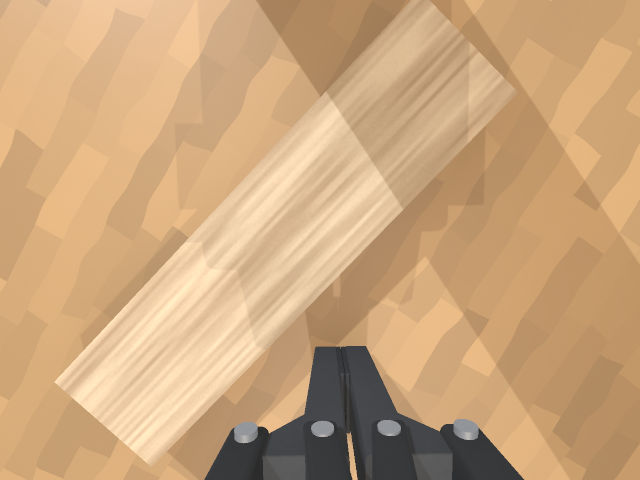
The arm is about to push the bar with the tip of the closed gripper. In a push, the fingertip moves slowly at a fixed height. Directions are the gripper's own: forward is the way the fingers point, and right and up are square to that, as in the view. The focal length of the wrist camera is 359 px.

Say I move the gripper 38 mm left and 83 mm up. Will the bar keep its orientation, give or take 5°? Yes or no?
No

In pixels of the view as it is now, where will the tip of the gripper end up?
[219, 121]
